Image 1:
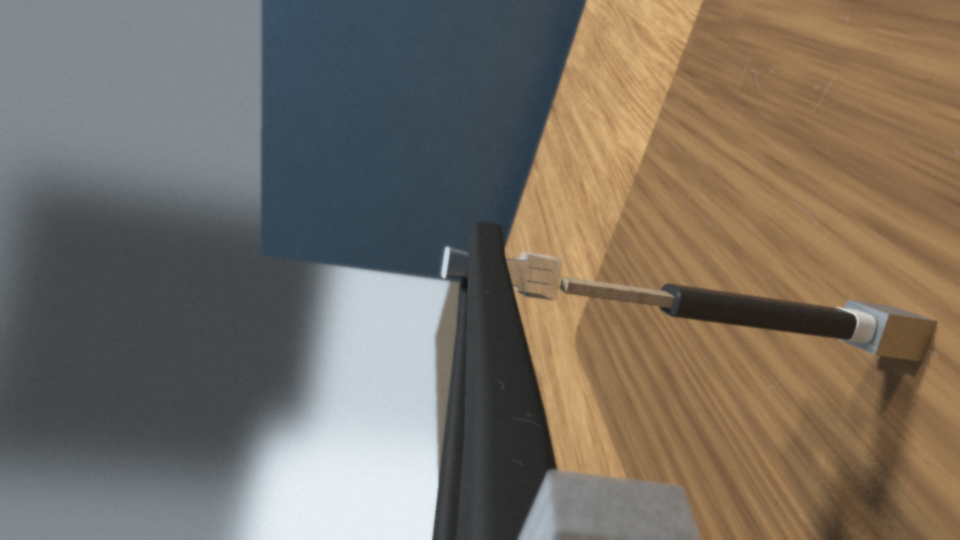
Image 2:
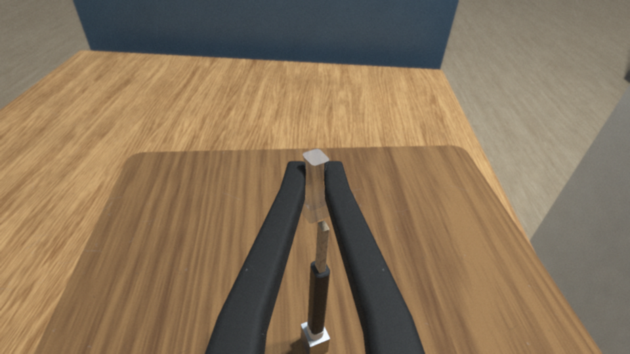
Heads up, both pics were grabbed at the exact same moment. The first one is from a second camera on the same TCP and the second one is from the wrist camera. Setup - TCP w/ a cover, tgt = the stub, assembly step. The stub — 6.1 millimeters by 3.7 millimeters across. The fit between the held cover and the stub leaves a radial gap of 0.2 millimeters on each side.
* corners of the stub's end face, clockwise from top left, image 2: [317, 222], [324, 220], [329, 229], [322, 231]
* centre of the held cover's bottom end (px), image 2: [313, 210]
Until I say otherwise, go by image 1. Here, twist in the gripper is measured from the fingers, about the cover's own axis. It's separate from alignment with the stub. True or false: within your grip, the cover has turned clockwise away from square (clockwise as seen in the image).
False
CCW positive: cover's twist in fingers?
+31°
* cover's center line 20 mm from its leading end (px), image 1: [488, 268]
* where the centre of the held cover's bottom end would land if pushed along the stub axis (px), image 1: [552, 277]
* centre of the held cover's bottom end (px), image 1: [551, 277]
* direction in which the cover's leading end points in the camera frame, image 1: [0.97, 0.14, 0.21]
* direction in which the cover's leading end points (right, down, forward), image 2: [-0.04, 0.76, 0.65]
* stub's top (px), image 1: [563, 285]
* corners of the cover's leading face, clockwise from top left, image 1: [547, 255], [563, 259], [556, 301], [541, 293]
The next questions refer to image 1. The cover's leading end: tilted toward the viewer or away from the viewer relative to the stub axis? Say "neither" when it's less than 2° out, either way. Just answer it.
neither
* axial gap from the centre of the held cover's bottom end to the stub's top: 0.2 mm
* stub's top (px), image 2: [323, 225]
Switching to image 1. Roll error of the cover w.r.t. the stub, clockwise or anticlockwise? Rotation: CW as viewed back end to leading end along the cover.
anticlockwise
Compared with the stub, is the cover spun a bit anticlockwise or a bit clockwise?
anticlockwise
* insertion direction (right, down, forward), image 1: [0.97, 0.14, 0.21]
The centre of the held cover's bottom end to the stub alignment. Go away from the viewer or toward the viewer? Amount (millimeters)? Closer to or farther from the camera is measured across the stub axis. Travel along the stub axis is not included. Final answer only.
10.9 mm toward
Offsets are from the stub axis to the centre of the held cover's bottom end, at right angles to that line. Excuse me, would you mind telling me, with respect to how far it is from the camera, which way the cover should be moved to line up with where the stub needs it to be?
Nearer the camera
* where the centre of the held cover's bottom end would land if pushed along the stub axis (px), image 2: [313, 210]
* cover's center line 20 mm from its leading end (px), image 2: [314, 179]
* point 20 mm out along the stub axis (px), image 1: [496, 275]
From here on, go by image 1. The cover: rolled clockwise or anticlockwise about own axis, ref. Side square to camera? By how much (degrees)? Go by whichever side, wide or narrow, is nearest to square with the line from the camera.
4° clockwise
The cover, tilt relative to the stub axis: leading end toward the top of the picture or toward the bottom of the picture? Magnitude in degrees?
0°
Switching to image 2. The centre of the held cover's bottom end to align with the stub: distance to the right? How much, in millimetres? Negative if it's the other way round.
5.4
